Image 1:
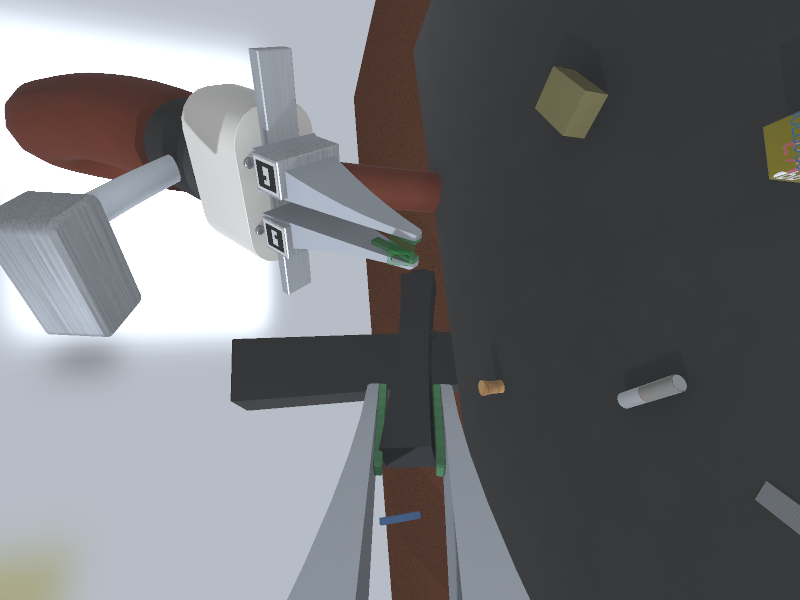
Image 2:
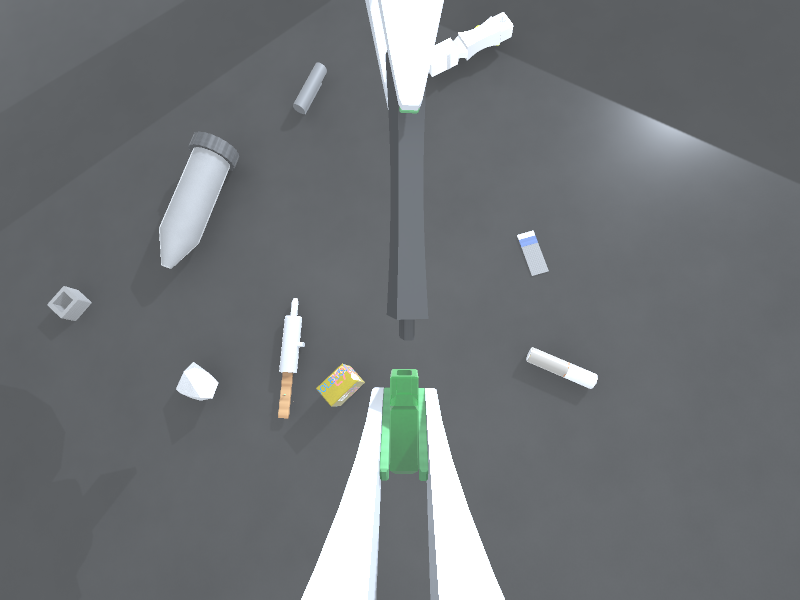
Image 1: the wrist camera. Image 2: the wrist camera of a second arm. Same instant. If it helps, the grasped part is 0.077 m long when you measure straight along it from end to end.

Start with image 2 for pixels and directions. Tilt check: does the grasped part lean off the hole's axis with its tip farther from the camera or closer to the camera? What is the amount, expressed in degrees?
3.0° farther

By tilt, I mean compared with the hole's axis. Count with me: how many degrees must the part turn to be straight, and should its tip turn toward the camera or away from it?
3.0 degrees, toward the camera.

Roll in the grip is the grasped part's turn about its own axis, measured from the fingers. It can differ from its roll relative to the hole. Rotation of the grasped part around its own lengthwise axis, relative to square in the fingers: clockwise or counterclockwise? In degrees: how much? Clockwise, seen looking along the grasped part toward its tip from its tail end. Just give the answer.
10.0° counterclockwise

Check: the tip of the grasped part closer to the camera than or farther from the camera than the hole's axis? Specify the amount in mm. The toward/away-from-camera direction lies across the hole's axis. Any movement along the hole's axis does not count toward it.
7.5 mm farther

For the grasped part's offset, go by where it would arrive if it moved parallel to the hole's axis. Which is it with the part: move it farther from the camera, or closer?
Move it closer to the camera, 7.5 mm.

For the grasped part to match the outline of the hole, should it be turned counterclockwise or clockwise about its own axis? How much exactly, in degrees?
14.8° clockwise
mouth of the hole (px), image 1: [400, 258]
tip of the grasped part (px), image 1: [419, 272]
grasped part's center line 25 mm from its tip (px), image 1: [417, 314]
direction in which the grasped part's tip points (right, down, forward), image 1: [0.07, -0.61, 0.79]
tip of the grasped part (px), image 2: [406, 338]
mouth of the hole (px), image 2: [404, 372]
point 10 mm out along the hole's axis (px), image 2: [404, 333]
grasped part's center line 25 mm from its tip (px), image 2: [406, 245]
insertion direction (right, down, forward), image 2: [0.00, 1.00, 0.02]
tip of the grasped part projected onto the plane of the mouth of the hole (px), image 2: [406, 367]
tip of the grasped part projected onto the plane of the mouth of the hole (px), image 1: [419, 261]
